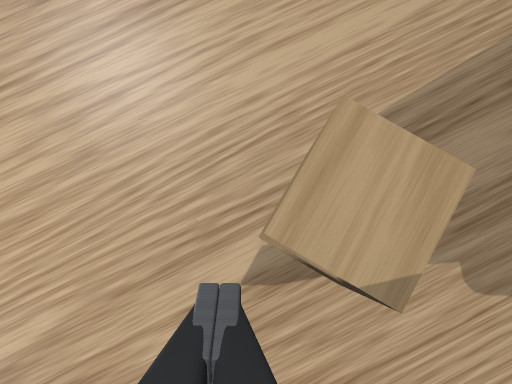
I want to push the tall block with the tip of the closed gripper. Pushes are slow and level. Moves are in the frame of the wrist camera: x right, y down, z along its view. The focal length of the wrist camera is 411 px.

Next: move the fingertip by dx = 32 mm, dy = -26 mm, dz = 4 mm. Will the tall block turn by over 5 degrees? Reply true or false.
true

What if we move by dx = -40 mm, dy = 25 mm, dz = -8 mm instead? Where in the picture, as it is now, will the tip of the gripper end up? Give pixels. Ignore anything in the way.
(90, 382)

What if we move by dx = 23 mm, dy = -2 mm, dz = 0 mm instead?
(288, 290)
